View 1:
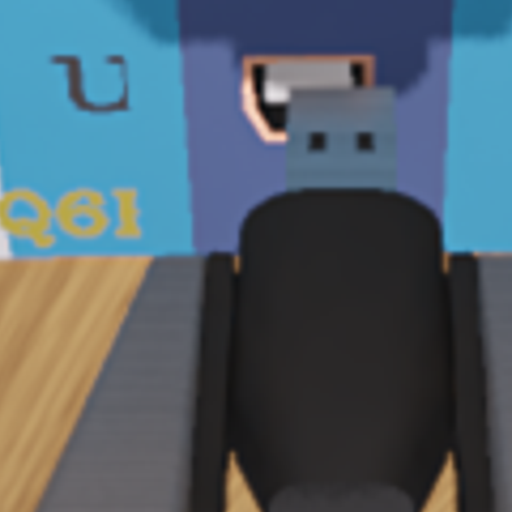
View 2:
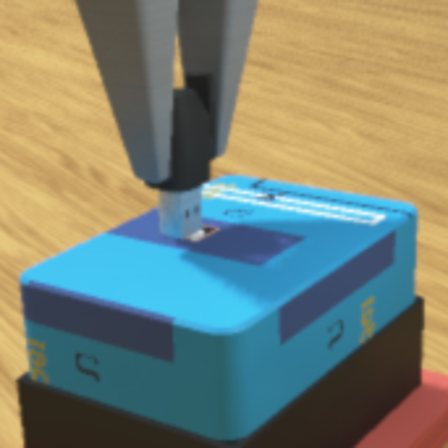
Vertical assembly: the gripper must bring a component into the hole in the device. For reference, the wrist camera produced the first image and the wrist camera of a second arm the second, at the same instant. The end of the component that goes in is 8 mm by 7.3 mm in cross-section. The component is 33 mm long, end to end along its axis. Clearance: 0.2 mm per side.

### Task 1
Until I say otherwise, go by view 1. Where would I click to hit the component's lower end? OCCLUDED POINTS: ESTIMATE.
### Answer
(341, 117)
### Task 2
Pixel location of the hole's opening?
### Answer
(308, 98)
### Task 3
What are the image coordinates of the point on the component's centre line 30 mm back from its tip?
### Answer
(341, 477)
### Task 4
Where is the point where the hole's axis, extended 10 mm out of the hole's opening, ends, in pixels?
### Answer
(308, 203)
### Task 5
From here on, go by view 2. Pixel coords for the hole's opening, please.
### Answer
(192, 231)
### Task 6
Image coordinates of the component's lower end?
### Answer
(179, 232)
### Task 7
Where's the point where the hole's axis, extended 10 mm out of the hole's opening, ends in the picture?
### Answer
(190, 190)
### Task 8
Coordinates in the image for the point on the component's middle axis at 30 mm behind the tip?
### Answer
(174, 105)
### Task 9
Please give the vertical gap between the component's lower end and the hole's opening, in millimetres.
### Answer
0 mm
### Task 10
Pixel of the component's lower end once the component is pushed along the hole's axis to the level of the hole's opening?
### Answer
(179, 233)
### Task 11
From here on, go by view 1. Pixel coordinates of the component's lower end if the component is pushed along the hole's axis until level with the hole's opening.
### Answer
(341, 115)
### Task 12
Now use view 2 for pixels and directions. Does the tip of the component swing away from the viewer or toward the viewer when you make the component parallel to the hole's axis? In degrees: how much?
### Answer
away, 1°
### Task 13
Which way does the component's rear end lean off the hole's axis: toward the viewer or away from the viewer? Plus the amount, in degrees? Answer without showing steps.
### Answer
away, 1°
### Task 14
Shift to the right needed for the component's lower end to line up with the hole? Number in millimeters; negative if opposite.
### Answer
3
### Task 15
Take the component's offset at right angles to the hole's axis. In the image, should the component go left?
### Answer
No
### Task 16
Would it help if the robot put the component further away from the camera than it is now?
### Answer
Yes
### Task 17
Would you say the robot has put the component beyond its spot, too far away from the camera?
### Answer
No
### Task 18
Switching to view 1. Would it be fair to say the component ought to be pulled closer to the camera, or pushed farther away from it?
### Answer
pulled
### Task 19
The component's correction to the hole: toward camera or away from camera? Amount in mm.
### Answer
Toward camera, 2 mm.
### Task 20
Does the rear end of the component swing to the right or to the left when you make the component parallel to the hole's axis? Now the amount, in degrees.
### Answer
right, 1°
